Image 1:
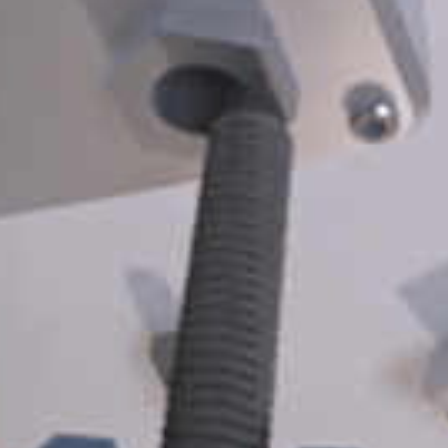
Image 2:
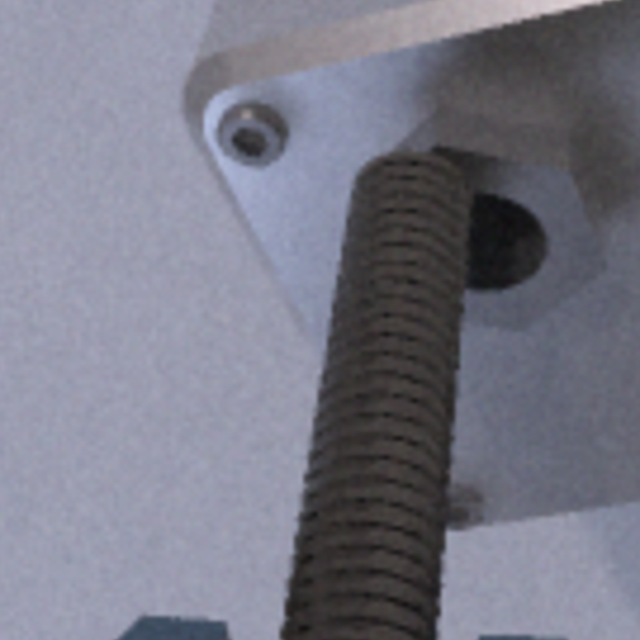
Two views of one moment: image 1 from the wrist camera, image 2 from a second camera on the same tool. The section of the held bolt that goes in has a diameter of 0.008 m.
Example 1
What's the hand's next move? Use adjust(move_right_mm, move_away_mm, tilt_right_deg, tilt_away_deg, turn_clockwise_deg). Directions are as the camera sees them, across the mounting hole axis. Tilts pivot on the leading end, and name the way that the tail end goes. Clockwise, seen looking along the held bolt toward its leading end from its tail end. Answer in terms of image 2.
adjust(4.8, 3.9, -1, -3, 0)
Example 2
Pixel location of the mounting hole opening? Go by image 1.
(200, 101)
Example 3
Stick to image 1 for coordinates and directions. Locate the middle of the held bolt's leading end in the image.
(251, 140)
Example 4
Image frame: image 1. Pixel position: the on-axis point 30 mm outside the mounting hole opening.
(162, 395)
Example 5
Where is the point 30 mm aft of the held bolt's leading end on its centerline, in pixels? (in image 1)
(217, 422)
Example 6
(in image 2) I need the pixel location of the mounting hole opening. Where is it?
(480, 243)
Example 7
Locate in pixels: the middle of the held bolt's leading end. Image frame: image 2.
(412, 192)
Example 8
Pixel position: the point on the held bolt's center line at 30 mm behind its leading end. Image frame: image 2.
(365, 584)
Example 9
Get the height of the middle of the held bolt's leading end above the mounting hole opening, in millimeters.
0.3 mm
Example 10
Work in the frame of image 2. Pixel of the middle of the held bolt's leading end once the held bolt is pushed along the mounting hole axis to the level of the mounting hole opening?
(413, 189)
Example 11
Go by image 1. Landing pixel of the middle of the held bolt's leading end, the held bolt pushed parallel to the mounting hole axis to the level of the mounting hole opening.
(251, 137)
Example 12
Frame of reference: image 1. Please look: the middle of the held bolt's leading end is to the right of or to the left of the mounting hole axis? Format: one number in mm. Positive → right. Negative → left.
4.8
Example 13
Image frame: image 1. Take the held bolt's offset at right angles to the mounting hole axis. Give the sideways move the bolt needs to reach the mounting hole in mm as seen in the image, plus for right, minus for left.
-4.8 mm
